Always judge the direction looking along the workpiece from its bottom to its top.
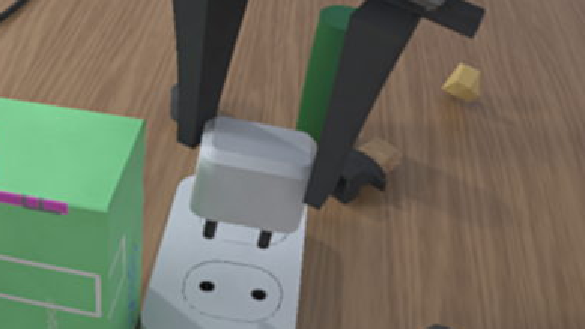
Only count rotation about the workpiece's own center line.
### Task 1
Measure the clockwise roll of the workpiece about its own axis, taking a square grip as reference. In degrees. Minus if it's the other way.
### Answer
+24
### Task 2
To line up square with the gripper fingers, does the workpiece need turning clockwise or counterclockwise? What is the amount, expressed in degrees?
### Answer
counterclockwise, 24 degrees
